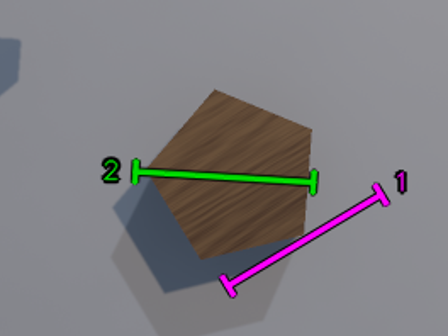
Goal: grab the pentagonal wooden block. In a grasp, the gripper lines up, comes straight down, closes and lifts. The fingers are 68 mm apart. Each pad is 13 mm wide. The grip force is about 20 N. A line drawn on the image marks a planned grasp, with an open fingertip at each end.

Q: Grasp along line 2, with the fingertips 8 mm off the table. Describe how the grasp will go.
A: It's held firmly, and lifts cleanly.
